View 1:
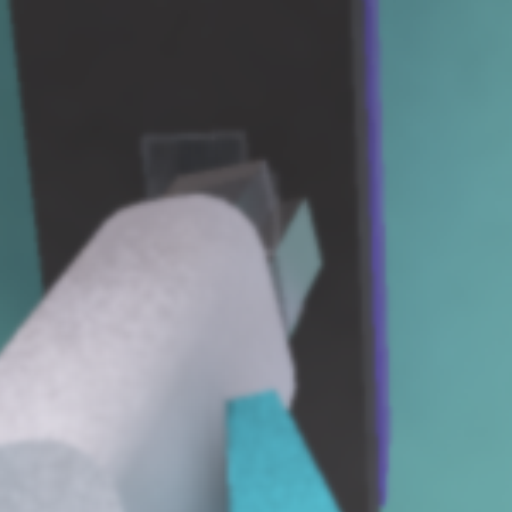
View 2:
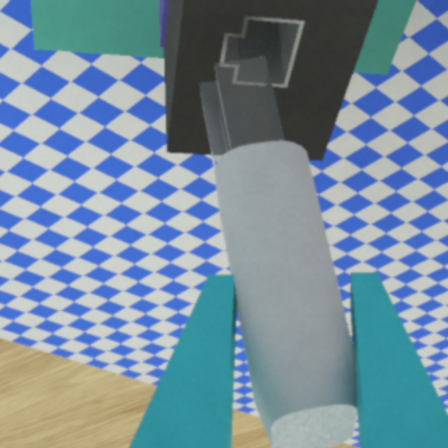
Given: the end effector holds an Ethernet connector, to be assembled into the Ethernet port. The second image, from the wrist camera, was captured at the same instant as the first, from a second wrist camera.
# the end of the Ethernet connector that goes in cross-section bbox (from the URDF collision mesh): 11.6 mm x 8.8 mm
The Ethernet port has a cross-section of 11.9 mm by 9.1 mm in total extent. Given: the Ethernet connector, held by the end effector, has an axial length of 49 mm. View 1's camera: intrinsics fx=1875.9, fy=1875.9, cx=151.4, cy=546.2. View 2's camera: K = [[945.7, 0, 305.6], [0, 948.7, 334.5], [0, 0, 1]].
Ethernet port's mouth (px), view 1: (199, 216)
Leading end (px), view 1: (241, 242)
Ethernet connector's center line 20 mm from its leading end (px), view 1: (178, 348)
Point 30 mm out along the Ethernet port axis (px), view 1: (144, 368)
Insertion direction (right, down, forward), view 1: [0.14, -0.47, 0.87]
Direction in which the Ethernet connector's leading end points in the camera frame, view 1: [0.24, -0.47, 0.85]
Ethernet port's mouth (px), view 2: (266, 53)
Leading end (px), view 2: (241, 88)
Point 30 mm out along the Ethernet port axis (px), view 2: (283, 240)
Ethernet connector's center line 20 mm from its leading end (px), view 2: (268, 214)
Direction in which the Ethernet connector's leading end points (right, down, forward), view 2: [-0.19, -0.89, 0.42]
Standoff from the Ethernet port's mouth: 6.5 mm
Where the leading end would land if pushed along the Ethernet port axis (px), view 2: (239, 51)
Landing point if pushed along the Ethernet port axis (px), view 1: (249, 214)

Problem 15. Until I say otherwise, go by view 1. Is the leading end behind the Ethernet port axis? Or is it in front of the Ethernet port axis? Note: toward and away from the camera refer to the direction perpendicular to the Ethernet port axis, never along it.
In front

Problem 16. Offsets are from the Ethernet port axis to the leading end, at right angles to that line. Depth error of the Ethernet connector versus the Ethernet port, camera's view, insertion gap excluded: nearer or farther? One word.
nearer

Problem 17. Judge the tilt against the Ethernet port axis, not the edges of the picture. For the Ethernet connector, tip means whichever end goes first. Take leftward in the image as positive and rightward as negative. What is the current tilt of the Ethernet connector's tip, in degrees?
-6°

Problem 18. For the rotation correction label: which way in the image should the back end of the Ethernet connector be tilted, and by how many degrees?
Right, 6°

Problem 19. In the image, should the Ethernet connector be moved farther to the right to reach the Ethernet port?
No

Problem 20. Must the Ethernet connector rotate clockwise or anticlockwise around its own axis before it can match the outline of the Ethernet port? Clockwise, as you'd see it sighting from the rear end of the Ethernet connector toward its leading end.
Clockwise

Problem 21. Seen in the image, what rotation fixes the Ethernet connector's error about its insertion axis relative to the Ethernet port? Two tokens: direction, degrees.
clockwise 11

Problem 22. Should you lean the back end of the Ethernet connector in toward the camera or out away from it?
toward

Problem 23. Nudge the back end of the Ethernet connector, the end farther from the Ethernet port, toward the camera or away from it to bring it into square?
Toward the camera
